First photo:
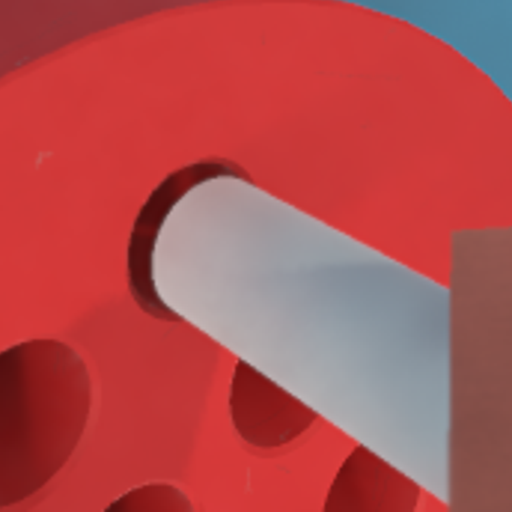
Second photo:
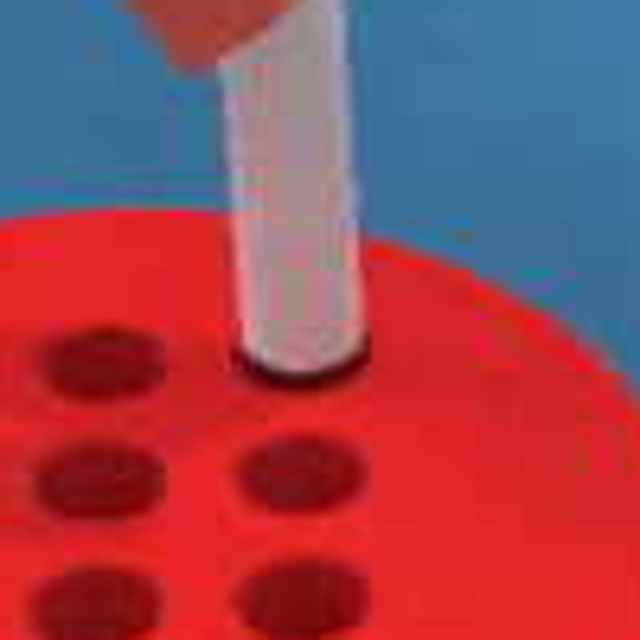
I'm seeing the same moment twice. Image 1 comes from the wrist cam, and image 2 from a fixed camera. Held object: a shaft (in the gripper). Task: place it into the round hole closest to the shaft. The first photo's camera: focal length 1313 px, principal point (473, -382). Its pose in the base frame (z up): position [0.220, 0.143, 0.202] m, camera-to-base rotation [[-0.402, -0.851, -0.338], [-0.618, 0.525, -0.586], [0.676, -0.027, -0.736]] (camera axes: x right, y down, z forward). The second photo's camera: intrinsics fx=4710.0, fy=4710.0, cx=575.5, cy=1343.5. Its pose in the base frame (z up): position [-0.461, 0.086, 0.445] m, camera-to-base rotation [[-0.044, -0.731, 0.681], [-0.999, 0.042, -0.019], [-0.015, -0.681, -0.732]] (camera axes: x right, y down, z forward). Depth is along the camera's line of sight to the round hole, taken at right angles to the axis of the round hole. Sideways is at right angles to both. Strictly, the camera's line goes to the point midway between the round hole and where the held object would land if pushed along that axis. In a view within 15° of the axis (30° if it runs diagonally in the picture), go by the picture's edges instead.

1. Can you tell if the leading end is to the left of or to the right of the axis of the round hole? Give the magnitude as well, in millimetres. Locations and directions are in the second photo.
0 mm
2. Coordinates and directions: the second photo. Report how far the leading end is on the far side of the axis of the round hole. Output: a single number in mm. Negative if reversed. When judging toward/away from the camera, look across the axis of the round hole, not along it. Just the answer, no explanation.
0
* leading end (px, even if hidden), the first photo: (203, 240)
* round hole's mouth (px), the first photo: (195, 237)
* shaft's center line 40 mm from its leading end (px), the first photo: (395, 358)
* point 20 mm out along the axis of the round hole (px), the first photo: (281, 290)
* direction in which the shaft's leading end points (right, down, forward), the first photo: [-0.68, 0.03, 0.74]
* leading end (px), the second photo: (303, 345)
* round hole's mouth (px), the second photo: (301, 351)
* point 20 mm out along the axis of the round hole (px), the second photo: (293, 233)
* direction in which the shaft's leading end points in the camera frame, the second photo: [0.02, 0.68, 0.73]
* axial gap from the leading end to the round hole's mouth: 1 mm
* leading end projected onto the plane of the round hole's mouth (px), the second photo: (304, 353)
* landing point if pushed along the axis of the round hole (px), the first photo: (198, 237)
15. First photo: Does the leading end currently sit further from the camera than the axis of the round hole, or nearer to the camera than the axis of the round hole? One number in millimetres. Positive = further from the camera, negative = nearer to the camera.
0
